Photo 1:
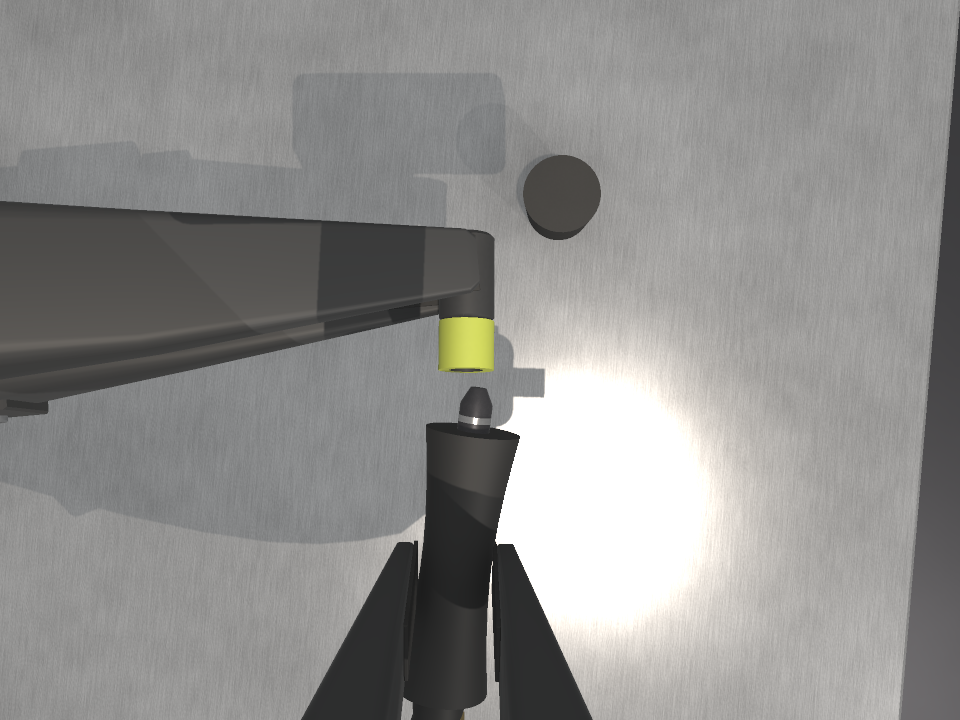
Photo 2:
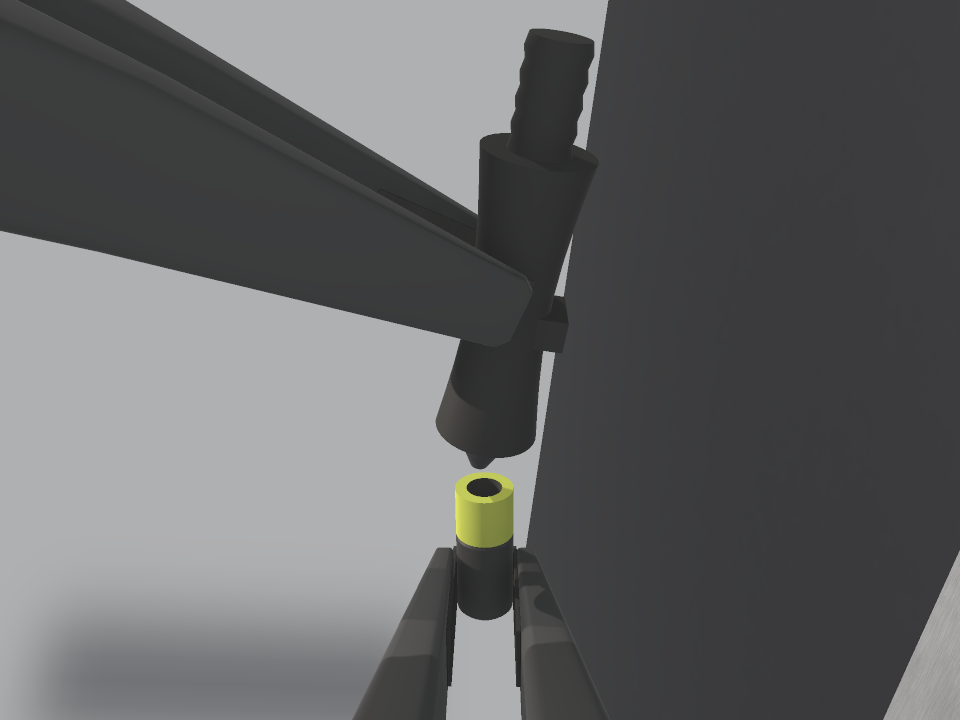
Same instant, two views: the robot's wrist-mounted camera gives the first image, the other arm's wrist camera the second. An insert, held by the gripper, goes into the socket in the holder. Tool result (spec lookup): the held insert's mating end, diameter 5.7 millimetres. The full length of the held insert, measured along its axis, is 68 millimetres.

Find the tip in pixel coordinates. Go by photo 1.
(478,387)

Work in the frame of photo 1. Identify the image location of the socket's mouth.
(466,370)

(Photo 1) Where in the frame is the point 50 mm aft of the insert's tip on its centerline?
(442,669)

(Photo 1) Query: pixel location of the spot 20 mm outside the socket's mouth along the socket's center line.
(465,486)

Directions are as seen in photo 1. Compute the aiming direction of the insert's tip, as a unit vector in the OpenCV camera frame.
[0.13, -0.99, -0.05]

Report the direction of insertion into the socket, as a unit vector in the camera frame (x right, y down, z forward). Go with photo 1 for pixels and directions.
[0.01, -0.99, 0.11]

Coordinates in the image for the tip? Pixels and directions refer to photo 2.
(478,464)

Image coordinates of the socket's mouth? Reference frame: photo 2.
(484,487)

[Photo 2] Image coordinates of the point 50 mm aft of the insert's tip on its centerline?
(534,175)

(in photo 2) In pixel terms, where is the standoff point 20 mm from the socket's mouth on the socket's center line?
(483,377)

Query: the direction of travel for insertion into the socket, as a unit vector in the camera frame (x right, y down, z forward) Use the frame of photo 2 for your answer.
[0.01, 0.92, 0.39]

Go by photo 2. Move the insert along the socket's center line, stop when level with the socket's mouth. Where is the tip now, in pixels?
(478,480)

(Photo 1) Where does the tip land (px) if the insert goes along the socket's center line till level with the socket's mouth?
(478,369)

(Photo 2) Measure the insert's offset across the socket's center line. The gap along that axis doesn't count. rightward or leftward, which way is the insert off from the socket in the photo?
leftward

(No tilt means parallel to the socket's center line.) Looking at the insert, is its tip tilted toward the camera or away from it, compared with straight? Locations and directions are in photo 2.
away

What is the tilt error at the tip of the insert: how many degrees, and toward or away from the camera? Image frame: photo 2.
6.9° away from the camera

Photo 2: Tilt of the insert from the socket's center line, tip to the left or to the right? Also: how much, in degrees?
Left, 9.4°

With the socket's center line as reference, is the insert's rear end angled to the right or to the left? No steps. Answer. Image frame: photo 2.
Right

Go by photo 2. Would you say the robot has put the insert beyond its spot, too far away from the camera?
Yes

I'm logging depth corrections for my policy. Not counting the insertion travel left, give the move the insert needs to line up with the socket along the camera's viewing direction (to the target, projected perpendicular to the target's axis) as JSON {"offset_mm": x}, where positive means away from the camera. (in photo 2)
{"offset_mm": -2}

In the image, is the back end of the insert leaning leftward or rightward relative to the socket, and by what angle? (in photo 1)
Leftward, 6.7°

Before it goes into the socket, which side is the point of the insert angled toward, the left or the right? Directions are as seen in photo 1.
It's angled toward the right.
